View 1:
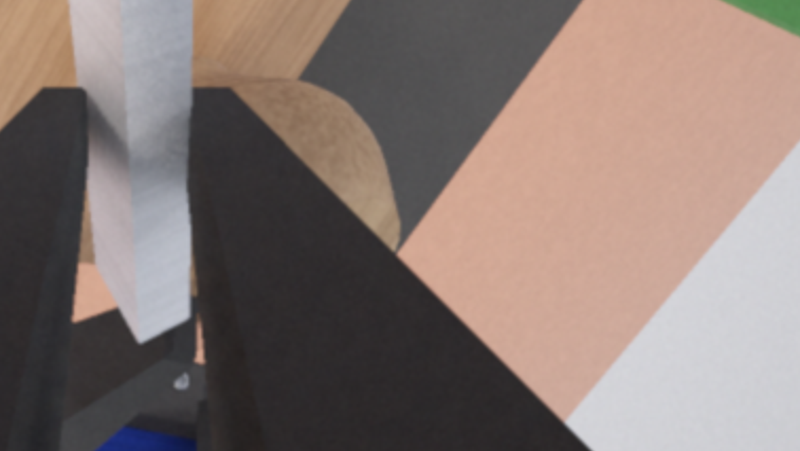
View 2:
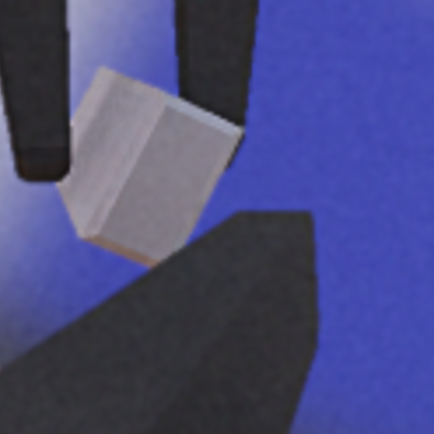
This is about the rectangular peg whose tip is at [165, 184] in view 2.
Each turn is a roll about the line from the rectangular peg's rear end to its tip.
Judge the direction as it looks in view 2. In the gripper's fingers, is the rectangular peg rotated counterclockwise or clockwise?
Clockwise
